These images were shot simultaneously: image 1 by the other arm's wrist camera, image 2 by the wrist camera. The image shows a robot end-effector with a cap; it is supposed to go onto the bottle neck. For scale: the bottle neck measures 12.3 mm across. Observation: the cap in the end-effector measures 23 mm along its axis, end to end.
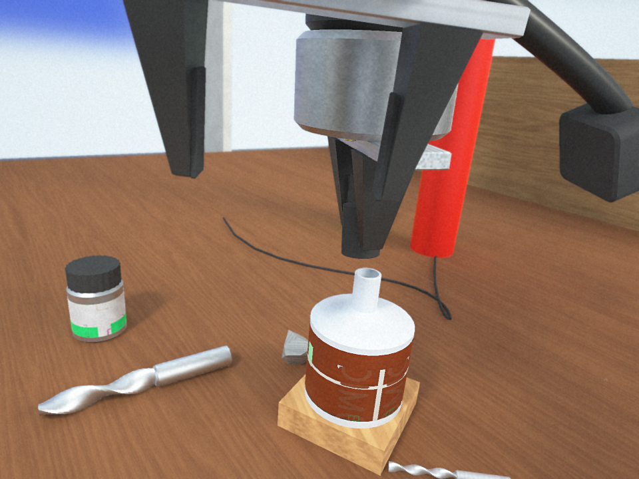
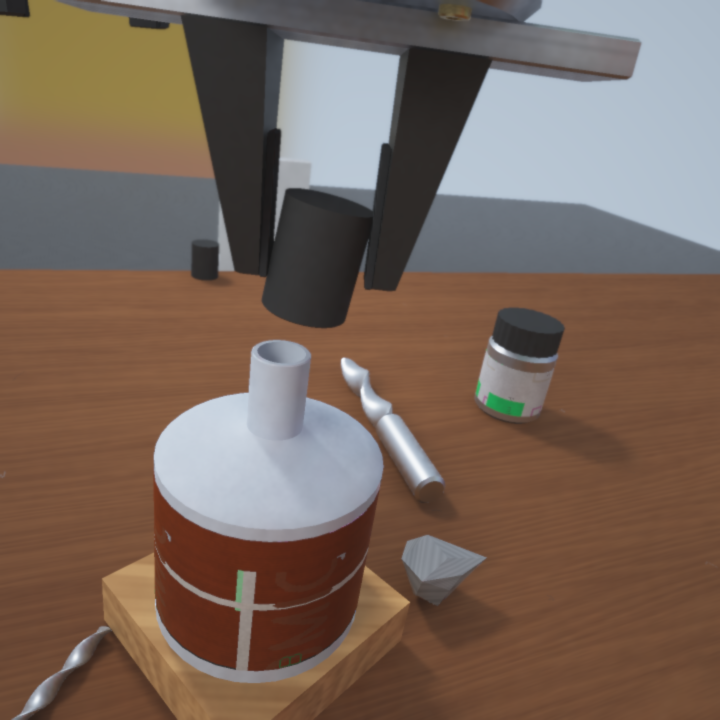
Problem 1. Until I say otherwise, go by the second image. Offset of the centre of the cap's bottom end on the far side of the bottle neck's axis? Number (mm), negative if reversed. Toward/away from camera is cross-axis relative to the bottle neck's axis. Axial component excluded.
3
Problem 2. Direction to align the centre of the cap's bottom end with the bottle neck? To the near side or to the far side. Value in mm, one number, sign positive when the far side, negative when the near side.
-3
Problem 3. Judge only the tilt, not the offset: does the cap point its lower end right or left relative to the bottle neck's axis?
Left
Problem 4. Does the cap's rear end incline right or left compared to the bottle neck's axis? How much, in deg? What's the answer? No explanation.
Right, 7.4°
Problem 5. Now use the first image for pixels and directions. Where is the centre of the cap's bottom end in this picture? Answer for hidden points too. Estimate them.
(360, 253)
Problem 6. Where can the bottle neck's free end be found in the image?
(368, 273)
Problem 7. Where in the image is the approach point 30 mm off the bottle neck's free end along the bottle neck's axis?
(376, 211)
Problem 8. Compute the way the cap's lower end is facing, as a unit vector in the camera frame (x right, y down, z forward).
[-0.02, 0.97, 0.24]
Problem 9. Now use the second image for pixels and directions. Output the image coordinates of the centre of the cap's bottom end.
(303, 310)
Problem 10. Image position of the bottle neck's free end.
(281, 352)
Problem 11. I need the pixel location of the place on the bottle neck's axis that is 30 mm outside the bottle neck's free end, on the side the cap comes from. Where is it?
(295, 208)
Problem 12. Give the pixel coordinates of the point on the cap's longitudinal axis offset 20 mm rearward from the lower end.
(327, 216)
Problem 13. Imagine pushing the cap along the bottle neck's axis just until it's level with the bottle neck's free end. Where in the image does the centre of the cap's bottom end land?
(299, 346)
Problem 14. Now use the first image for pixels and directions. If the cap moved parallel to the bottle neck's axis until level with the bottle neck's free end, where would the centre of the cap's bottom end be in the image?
(358, 270)
